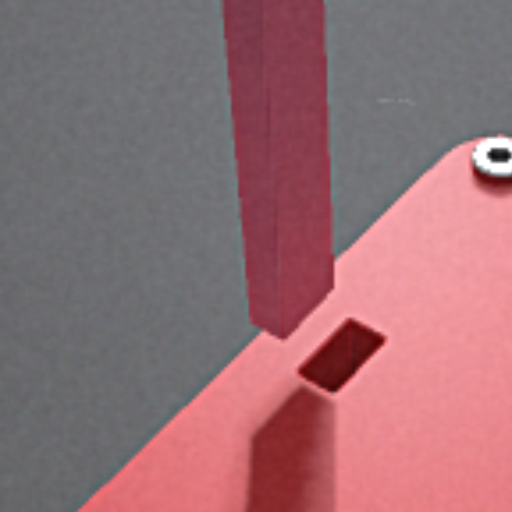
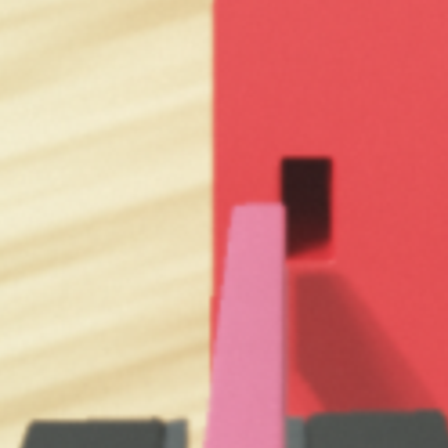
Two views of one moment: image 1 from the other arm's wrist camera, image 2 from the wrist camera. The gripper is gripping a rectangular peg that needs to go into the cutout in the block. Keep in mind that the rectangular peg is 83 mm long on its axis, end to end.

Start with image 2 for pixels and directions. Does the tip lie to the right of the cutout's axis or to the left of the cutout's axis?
left

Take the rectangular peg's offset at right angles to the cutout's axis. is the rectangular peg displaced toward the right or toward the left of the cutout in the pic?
toward the left
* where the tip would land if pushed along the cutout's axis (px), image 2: [261, 239]
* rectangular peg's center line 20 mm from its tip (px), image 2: [256, 324]
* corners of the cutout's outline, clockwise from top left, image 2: [280, 157], [334, 157], [333, 262], [280, 262]
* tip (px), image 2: [259, 257]
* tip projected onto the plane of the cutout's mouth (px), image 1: [295, 352]

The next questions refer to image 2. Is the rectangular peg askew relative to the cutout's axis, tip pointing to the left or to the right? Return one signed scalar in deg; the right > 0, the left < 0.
0
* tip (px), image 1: [292, 304]
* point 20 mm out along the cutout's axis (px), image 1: [338, 203]

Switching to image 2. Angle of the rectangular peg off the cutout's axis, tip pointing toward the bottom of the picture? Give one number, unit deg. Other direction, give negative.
-1
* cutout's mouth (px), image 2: [307, 210]
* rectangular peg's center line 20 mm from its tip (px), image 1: [282, 145]
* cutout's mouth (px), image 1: [341, 355]
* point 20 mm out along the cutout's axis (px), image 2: [309, 262]
